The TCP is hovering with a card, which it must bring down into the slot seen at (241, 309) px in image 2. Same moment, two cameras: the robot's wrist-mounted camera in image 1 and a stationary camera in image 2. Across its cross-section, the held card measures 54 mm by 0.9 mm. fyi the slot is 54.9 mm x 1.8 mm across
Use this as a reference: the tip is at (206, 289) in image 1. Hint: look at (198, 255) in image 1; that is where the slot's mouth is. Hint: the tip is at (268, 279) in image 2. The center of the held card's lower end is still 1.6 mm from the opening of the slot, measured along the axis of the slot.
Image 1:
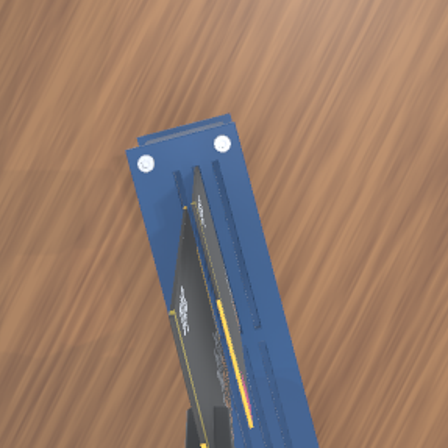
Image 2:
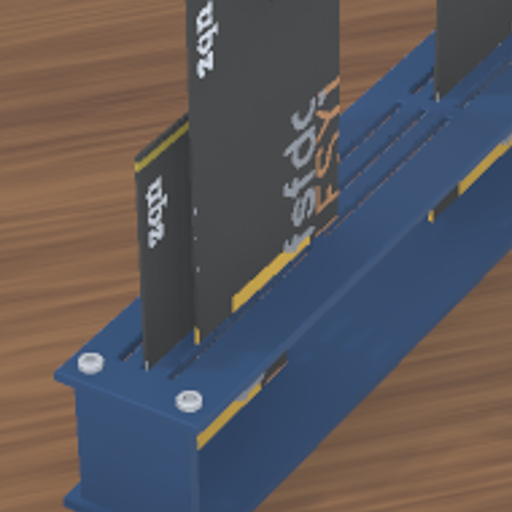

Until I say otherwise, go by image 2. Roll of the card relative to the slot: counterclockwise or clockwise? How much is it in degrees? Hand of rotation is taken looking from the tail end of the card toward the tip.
clockwise, 1°

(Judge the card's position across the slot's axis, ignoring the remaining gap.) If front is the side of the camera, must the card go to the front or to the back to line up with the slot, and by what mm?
To the front, 8.5 mm.

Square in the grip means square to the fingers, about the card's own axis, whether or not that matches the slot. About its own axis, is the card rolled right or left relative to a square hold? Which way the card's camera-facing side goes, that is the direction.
right
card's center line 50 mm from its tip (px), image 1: (207, 366)
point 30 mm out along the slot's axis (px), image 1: (197, 290)
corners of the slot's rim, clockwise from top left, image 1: (174, 174), (179, 173), (222, 336), (217, 338)
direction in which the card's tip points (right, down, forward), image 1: [-0.02, -0.01, 1.00]
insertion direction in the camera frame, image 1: [-0.02, -0.01, 1.00]
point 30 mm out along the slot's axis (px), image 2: (239, 191)
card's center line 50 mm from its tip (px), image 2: (266, 76)
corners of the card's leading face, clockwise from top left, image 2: (199, 340), (330, 219), (334, 220), (202, 341)
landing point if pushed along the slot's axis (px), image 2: (268, 285)
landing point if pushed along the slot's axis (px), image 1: (206, 287)

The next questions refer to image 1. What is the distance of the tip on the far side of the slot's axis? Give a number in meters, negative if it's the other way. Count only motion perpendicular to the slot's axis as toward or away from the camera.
+0.0100

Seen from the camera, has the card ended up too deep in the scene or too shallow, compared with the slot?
Too deep
